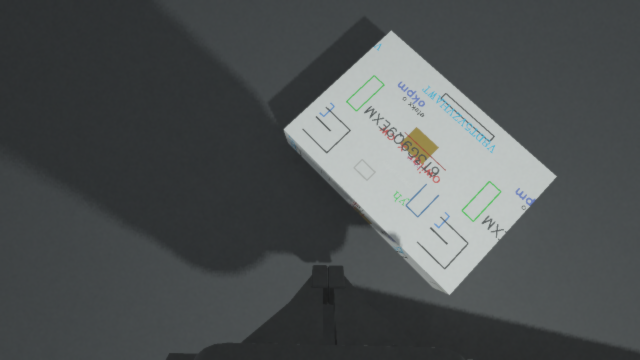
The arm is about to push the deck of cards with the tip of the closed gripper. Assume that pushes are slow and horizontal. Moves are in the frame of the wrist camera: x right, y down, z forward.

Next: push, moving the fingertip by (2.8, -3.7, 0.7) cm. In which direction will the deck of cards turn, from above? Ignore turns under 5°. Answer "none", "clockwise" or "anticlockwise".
none

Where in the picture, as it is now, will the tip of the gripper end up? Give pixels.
(389, 188)

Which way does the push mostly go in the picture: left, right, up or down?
up

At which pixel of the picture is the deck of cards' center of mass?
(411, 158)
